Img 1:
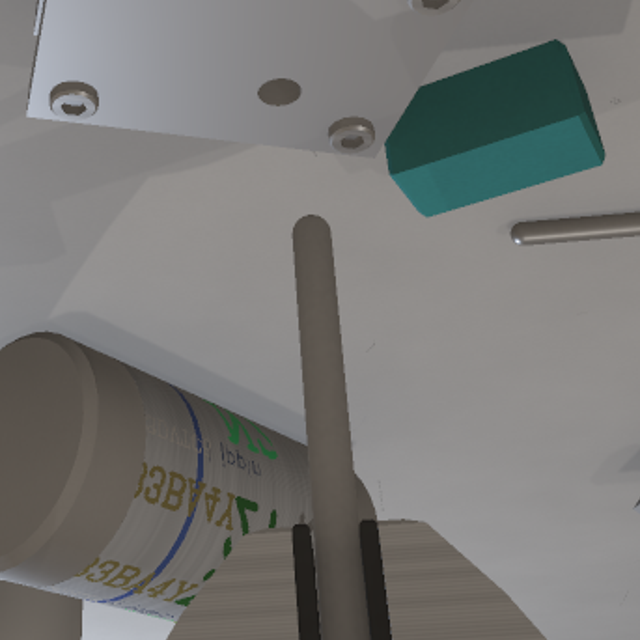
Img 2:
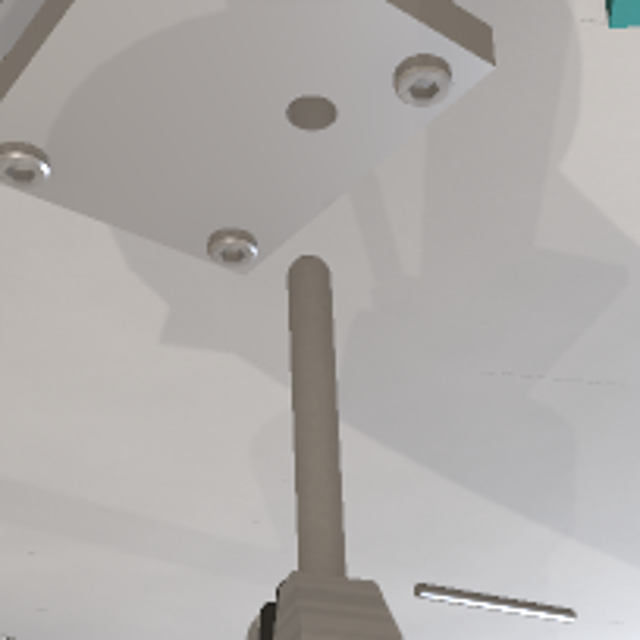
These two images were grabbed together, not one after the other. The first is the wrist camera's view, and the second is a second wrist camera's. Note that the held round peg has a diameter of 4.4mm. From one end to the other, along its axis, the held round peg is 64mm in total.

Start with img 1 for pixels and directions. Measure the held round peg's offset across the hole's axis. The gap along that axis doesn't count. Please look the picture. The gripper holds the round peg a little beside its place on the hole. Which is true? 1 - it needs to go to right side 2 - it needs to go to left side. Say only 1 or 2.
2

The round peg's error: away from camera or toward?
Toward the camera.

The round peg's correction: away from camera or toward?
Away from the camera.
